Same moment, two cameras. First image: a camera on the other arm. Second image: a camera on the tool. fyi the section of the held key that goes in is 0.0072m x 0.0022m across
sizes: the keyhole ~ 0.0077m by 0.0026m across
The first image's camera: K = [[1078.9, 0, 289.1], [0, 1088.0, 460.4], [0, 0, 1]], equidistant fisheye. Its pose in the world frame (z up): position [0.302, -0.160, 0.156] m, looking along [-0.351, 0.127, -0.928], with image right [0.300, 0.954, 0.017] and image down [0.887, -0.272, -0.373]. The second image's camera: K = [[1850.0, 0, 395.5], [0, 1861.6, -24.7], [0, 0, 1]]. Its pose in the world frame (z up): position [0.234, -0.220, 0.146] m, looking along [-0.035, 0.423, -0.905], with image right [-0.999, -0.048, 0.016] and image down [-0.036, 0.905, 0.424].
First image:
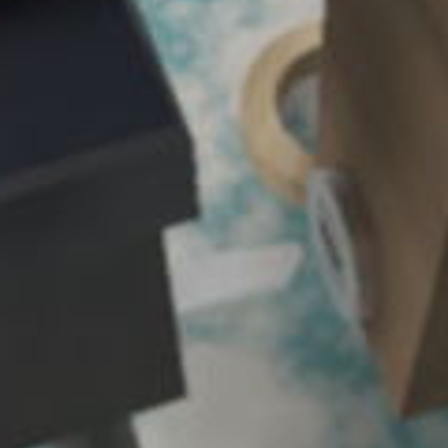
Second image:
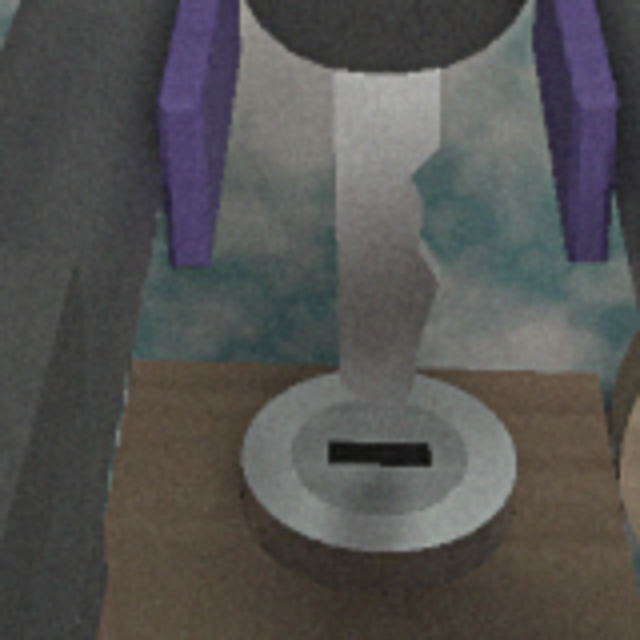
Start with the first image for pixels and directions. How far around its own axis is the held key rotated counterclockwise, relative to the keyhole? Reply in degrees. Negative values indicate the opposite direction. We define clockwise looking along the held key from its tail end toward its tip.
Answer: 0
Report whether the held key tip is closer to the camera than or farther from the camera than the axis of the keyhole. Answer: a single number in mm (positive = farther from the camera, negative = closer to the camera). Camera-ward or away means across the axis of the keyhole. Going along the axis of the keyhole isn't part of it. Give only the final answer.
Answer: 1.0
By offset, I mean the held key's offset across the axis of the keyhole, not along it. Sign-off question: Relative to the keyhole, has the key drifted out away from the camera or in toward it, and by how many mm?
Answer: Out away from the camera, 1.0 mm
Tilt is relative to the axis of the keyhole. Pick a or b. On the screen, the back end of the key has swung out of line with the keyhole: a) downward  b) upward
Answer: a
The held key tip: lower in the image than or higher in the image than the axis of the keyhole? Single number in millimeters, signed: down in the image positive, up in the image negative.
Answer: -0.1
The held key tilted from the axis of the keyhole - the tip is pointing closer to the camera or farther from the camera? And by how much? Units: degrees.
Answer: farther, 2°
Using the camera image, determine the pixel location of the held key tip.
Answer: (301, 253)
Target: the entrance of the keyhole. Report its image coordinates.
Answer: (331, 246)
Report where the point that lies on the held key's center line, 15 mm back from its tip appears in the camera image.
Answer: (192, 286)
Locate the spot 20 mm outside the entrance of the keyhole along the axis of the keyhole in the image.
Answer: (184, 284)
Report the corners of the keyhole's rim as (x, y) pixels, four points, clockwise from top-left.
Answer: (322, 217), (341, 265), (339, 275), (321, 229)
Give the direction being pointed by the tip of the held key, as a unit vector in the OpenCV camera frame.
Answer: [0.94, -0.32, 0.15]
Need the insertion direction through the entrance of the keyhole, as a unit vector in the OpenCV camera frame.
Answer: [0.95, -0.27, 0.13]
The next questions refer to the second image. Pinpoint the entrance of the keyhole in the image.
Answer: (379, 454)
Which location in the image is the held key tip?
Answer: (390, 405)
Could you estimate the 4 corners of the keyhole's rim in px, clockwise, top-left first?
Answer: (328, 441), (430, 444), (431, 467), (327, 465)
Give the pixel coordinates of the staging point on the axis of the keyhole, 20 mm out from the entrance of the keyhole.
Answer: (392, 225)
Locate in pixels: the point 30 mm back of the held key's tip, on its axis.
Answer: (386, 42)
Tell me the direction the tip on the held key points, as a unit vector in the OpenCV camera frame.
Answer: [0.01, 0.90, 0.43]
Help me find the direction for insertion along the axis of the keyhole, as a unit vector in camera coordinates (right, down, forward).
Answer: [-0.05, 0.90, 0.42]
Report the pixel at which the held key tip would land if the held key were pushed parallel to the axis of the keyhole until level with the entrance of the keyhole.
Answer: (387, 448)
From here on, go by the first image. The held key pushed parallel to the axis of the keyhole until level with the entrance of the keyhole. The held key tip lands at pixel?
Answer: (329, 246)
